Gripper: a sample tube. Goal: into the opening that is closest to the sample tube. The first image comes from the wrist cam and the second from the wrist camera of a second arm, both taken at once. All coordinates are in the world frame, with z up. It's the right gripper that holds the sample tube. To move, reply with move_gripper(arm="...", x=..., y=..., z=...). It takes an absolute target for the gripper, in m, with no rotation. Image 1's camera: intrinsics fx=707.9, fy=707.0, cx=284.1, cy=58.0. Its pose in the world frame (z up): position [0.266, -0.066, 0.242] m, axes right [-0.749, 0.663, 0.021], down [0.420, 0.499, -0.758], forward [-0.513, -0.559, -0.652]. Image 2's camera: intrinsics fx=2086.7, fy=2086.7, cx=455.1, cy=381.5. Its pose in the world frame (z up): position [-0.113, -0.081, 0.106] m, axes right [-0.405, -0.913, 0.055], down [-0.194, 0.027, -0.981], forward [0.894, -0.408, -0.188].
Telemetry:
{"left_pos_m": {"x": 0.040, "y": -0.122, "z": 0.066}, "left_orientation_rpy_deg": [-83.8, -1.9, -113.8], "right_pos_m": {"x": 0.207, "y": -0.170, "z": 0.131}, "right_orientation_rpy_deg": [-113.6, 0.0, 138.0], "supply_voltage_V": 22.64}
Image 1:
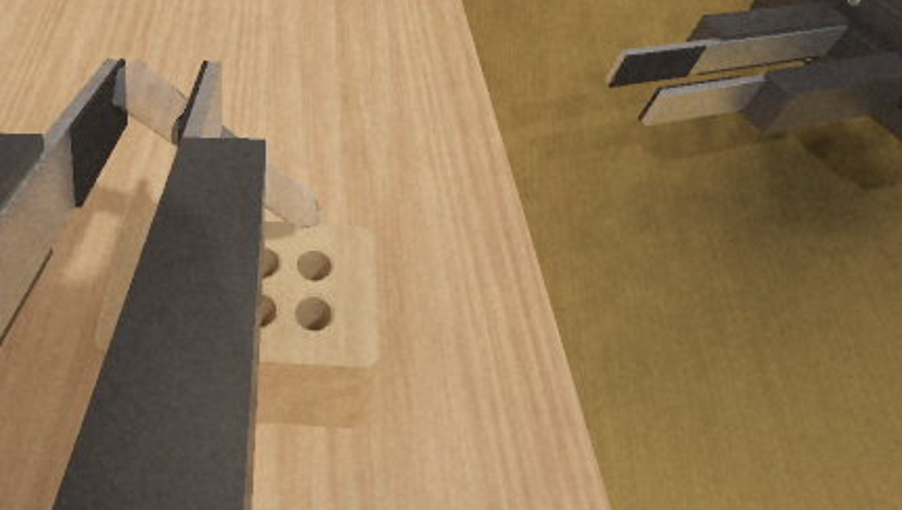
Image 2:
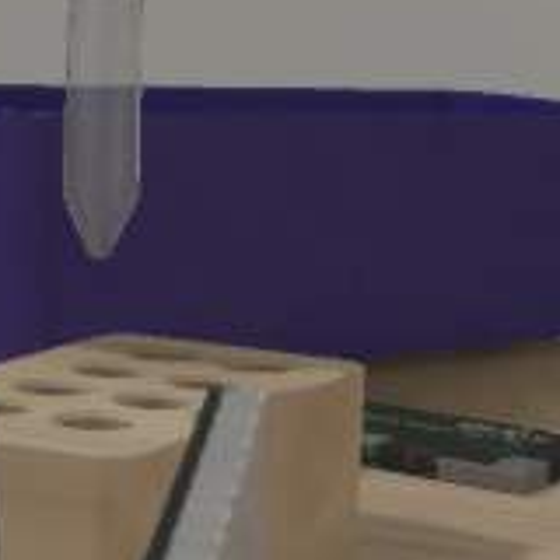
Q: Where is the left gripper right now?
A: {"x": 0.040, "y": -0.122, "z": 0.066}
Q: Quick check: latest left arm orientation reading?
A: [-83.8, -1.9, -113.8]
